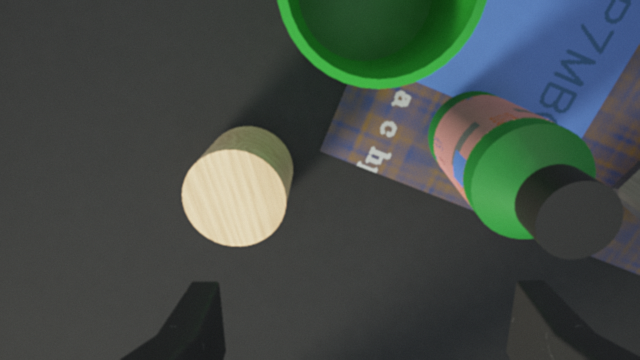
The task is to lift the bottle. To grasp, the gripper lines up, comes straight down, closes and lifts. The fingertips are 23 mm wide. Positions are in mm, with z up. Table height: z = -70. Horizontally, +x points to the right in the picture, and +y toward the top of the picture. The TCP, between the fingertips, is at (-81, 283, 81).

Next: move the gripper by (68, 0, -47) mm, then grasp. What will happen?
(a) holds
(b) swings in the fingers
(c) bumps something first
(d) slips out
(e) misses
a
